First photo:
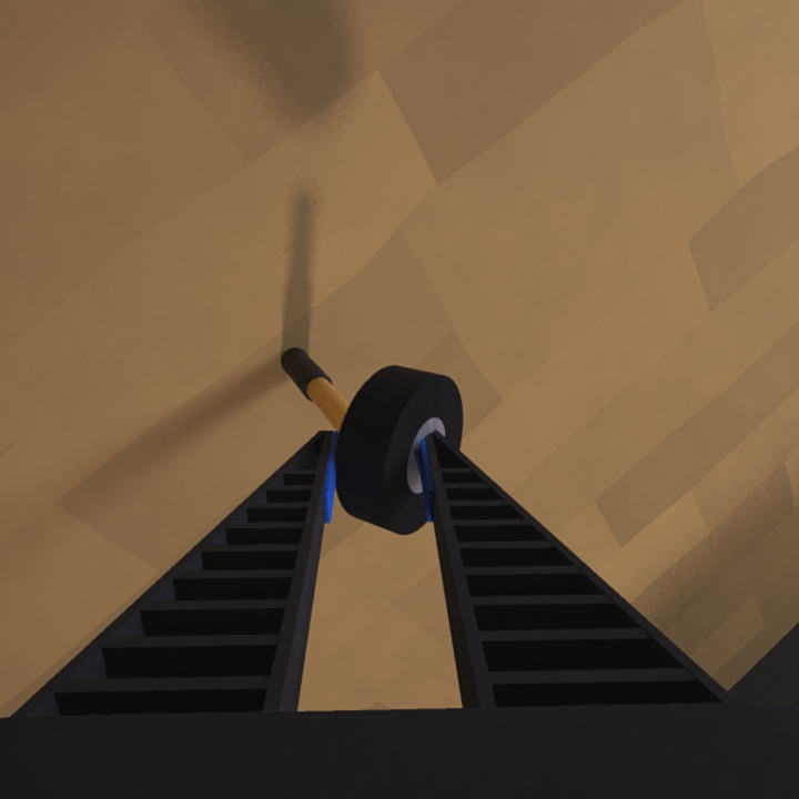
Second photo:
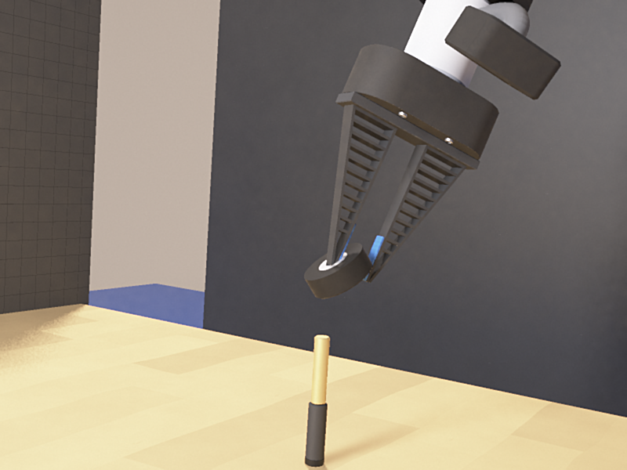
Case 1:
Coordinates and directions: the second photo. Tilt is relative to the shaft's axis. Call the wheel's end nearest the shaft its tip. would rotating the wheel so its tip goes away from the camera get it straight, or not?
no

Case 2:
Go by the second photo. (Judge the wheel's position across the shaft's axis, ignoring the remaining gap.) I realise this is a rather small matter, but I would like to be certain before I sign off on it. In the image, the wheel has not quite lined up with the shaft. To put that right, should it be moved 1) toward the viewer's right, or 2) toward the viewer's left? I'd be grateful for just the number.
2

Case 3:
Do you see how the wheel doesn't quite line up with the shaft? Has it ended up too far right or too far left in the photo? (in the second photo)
It's ended up too far right.

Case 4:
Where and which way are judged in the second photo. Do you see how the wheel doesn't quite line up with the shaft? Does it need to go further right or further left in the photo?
It needs to go further left.

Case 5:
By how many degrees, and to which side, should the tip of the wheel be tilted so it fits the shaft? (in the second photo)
32° to the left

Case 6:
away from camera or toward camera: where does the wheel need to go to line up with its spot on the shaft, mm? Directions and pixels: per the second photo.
away from camera, 9.7 mm

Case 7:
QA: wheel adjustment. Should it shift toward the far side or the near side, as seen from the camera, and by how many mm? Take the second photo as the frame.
Far side, 9.7 mm
